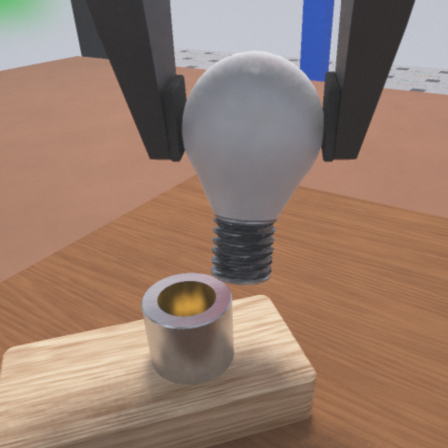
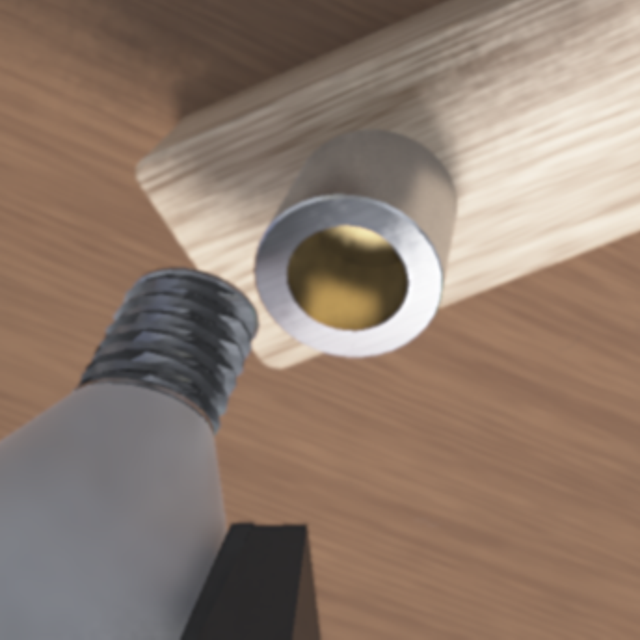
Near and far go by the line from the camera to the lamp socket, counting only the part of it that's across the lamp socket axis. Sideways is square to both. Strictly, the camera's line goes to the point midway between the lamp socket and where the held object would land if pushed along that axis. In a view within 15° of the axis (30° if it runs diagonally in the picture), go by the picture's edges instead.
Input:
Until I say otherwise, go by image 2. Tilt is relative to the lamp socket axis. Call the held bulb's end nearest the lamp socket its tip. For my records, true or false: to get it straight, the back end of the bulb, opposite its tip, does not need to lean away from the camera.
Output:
True

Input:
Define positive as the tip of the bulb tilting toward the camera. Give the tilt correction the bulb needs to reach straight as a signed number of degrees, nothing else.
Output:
-16

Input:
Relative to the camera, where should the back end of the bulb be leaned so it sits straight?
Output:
Toward the camera

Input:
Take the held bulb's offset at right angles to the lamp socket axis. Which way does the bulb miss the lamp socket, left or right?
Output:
left

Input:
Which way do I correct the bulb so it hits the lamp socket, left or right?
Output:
right

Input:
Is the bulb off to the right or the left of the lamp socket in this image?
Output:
The left
